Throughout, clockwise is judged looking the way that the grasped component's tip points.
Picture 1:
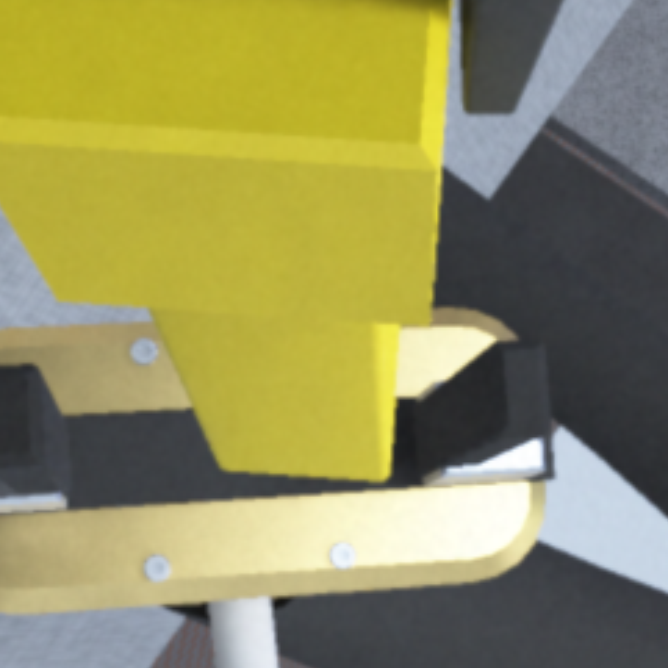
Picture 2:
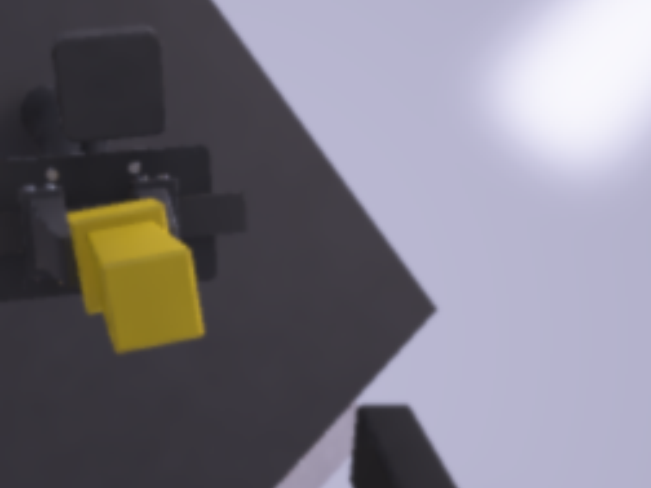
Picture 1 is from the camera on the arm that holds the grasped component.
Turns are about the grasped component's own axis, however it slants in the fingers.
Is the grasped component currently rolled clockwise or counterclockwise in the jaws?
clockwise

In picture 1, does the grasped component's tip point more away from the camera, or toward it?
away
